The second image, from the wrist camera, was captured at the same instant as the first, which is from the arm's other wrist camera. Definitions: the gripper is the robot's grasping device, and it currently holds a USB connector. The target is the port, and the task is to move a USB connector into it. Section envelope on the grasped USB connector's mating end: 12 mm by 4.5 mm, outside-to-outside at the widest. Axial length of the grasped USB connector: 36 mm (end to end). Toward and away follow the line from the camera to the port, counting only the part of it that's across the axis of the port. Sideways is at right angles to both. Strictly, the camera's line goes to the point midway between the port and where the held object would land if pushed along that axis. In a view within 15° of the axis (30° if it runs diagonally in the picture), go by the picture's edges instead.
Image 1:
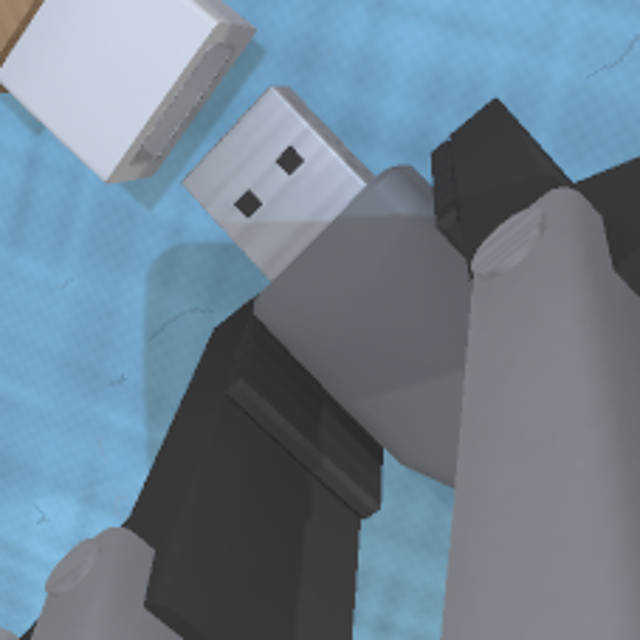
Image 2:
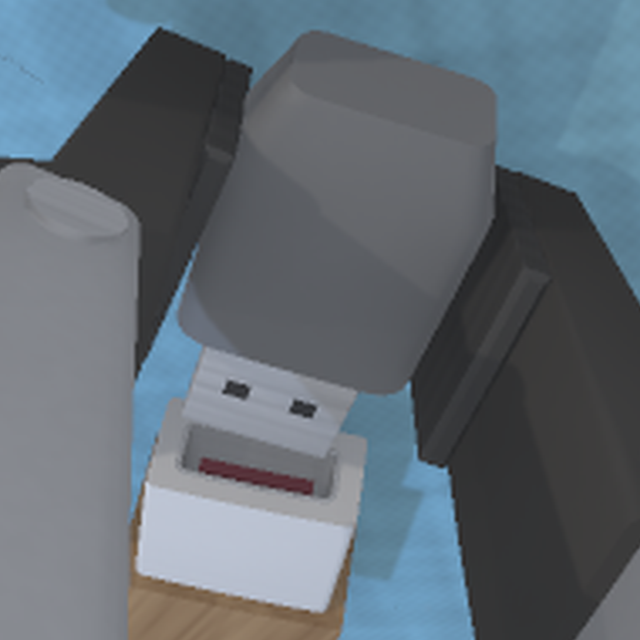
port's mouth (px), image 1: [182, 104]
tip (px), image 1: [233, 133]
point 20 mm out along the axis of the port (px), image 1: [357, 251]
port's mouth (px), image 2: [259, 461]
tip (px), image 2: [257, 419]
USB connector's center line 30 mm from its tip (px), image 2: [367, 156]
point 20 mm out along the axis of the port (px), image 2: [294, 302]
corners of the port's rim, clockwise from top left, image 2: [191, 422], [337, 453], [330, 500], [179, 468]
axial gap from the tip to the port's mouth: 5 mm
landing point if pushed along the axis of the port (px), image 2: [249, 456]
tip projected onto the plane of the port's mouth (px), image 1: [190, 96]
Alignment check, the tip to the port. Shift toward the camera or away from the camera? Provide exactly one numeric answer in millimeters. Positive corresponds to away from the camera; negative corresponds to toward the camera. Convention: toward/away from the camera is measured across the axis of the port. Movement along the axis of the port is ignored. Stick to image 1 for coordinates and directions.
0
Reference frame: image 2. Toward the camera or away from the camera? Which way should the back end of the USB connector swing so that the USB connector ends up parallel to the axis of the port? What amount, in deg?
away, 1 degree
